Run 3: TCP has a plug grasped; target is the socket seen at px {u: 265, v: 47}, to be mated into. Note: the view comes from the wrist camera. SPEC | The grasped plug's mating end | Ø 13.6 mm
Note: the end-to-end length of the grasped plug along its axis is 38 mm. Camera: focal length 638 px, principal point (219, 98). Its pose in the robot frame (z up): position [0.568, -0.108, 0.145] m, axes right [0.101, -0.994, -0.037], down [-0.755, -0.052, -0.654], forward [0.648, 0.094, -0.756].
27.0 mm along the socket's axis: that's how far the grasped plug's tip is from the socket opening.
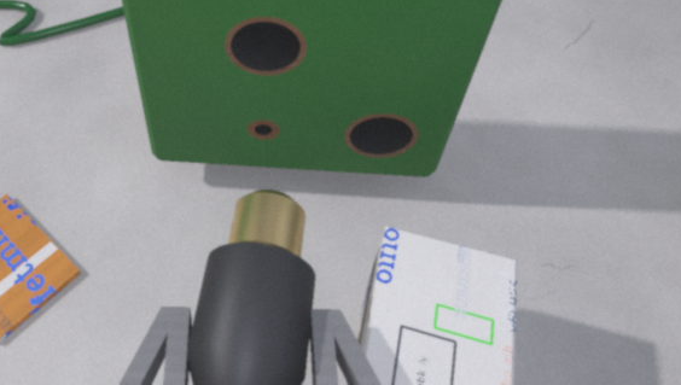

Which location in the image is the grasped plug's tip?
(271, 203)

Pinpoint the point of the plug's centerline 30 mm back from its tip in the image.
(246, 359)

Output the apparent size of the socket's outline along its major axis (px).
70 px

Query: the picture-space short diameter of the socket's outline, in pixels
50 px

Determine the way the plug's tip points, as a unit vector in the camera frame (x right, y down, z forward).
[0.19, -0.75, 0.63]

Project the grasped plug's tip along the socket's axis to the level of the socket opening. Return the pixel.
(277, 97)

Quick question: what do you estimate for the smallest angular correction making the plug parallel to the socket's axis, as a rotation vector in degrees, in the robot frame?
[0, 0, 5]

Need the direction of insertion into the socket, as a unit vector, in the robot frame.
[1.00, 0.00, 0.00]

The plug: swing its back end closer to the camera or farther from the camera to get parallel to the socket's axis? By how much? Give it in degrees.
0 degrees

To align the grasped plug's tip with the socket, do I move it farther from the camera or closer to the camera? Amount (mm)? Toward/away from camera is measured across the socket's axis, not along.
closer, 15.3 mm

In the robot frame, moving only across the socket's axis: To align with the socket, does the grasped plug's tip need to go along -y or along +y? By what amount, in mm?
+y, 2.9 mm

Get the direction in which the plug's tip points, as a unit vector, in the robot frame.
[1.00, -0.09, 0.00]

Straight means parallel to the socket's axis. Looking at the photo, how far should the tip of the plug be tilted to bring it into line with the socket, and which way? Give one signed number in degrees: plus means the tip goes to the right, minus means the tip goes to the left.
-5°
